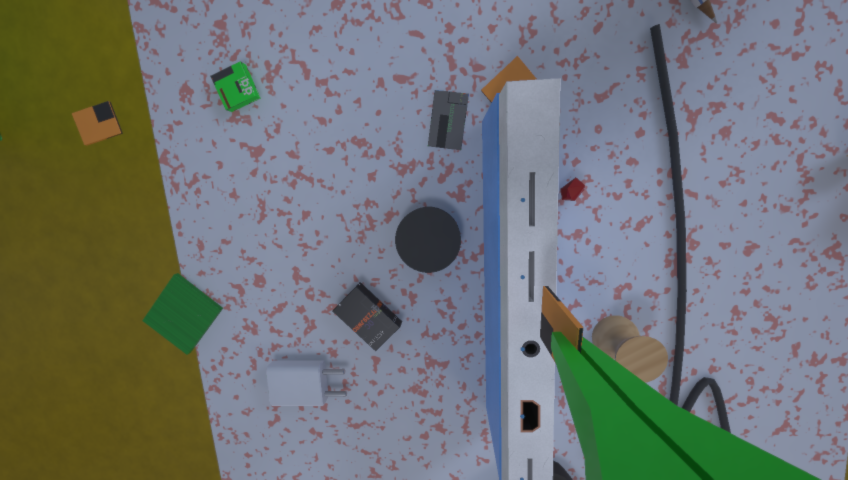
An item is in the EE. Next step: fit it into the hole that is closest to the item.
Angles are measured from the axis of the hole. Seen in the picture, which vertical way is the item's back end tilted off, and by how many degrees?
Down, 8°

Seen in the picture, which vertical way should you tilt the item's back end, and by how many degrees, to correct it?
Up, 8°

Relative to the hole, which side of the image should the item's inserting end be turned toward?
Right

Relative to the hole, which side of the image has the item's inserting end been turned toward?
Left

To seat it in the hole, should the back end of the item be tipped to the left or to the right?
left

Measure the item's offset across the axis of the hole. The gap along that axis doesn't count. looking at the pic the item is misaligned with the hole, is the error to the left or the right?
to the right

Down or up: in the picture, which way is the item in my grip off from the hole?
down

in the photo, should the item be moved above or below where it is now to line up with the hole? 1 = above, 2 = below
1

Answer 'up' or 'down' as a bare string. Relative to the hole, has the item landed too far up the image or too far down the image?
down
